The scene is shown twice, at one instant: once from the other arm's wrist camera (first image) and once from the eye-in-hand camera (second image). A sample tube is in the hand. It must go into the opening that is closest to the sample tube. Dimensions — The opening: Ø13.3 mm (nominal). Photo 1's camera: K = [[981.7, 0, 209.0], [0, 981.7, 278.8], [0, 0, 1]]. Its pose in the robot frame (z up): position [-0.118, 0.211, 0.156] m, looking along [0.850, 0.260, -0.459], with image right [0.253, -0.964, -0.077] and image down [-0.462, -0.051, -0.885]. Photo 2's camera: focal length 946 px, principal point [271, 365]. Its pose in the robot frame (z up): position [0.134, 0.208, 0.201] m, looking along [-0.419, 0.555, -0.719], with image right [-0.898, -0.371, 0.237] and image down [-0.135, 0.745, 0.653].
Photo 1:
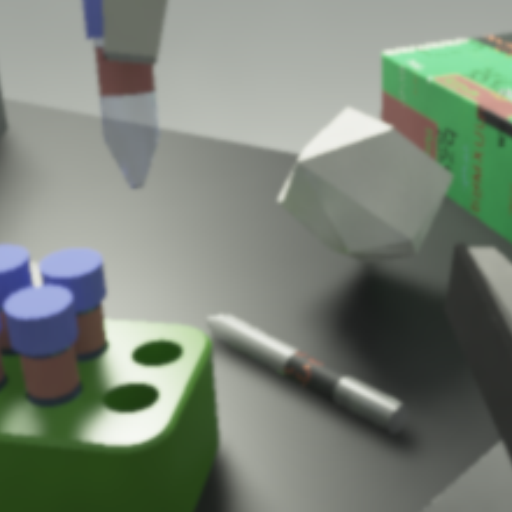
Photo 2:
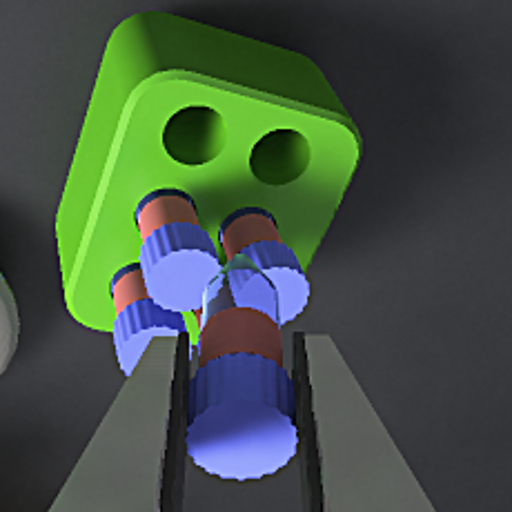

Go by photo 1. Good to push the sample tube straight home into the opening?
No. Tilt the sample tube's tail end 12.2 deg toward the viewer, pivoting on its tip. Then guide it straight in.
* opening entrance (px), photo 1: [157, 353]
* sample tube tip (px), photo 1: [137, 186]
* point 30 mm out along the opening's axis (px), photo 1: [143, 242]
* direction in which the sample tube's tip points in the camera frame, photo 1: [0.08, 0.96, 0.26]
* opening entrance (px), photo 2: [195, 136]
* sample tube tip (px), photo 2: [240, 260]
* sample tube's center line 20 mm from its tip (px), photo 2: [241, 336]
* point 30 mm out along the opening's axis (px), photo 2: [225, 216]
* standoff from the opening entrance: 43.6 mm
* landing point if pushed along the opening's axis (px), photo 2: [194, 136]
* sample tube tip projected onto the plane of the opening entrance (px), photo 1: [156, 352]
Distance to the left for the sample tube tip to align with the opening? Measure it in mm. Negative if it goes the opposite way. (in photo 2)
-0.2
